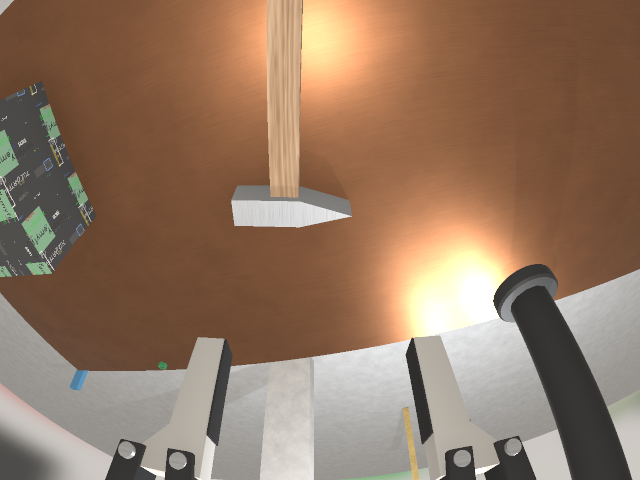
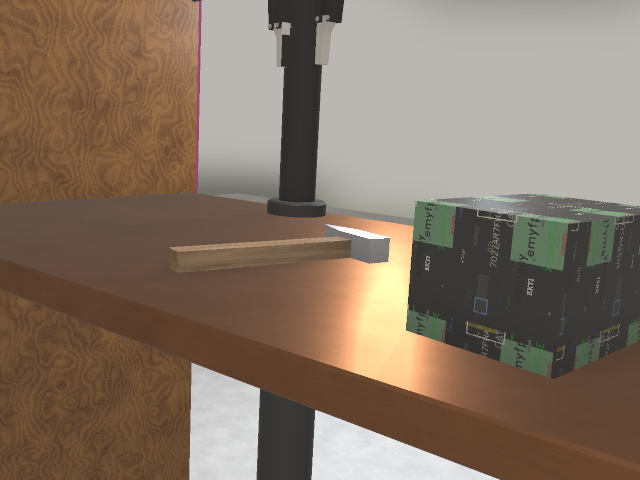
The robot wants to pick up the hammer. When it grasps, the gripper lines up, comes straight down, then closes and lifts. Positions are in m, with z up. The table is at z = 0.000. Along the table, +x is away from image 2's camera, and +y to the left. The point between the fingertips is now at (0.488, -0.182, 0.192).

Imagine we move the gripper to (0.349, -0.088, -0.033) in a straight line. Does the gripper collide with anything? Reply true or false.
true
